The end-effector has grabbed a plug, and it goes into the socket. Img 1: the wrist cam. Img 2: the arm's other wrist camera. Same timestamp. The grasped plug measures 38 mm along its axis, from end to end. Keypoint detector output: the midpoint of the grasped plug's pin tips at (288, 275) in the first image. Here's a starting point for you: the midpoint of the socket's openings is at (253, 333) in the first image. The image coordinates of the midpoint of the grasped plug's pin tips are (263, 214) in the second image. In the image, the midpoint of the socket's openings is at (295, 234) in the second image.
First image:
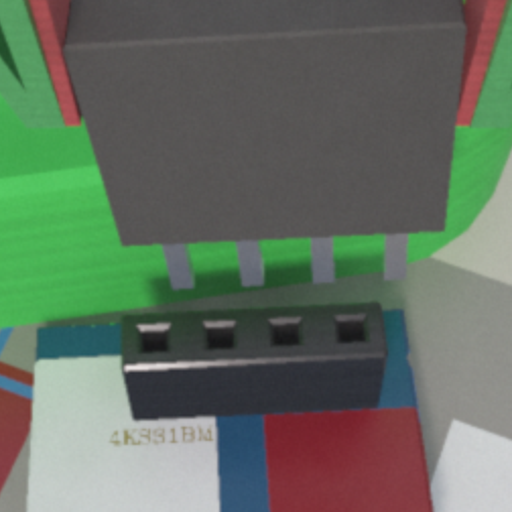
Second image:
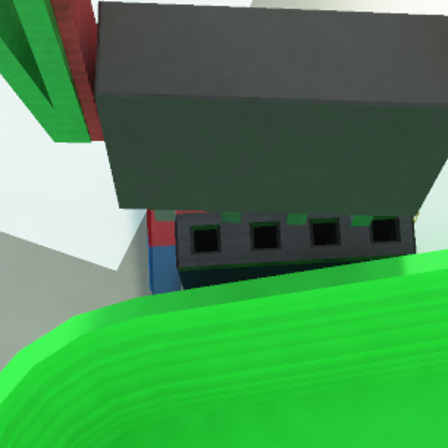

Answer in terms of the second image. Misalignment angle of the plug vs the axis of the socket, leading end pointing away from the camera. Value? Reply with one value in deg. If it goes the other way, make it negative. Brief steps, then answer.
If it were straight, the plug would be seen about 21° from end-on
It's seen about 21° from end-on
Its rear end leans 21 - 21 = 0°
Answer: 0
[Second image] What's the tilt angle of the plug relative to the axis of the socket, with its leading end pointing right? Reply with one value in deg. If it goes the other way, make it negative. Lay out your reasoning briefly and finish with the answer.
Leading end at (263, 214)
30 mm back along its center line: (280, 99)
If it were straight, that would be at (257, 98)
The difference has a component of 23.1 px right
At about 10.52 px/mm, that's 23.1 / 10.52 = 2.2 mm
Its rear end leans asin(2.2 / 30) = 4° that way, so its leading end points left
Answer: -4
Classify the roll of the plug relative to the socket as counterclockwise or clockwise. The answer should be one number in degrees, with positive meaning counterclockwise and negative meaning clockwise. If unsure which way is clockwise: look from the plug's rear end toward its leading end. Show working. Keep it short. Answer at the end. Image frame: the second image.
Across its leading end, its midline runs from (155, 211) to (369, 217)
Matched to the socket, that would run from (155, 217) to (368, 211)
So it's rolled about 3° clockwise
Answer: -3
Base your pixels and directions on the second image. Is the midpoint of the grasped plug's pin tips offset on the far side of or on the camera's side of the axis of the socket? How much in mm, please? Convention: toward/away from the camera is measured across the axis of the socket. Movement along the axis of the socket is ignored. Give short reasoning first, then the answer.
The second image: leading end at (263, 214), socket at (295, 234)
The first image: leading end at (288, 275), socket at (253, 333)
Let g be the gap along the axis, d the offset away from the second image's camera, and s the offset to the right in the second image
s ≈ -4.1 mm
In the second image it looks 2.3 mm out along the axis: 0.35 g + 0.94 d + 0.04 s = 2.3
In the first image it looks 6.5 mm out along the axis: 0.55 g - 0.83 d + 0.01 s = 6.5
Solving: g = 10.1 mm, d = -1.2 mm
Answer: 1.2 mm to the camera's side
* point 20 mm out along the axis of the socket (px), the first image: (251, 228)
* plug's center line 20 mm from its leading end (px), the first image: (276, 152)
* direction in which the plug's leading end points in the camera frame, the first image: [0.07, 0.51, 0.86]
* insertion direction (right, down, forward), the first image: [0.00, 0.51, 0.86]
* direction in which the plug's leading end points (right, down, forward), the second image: [-0.07, 0.19, 0.98]
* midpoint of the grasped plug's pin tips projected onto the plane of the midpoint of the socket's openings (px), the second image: (264, 242)
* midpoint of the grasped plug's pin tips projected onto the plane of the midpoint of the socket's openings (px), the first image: (286, 325)
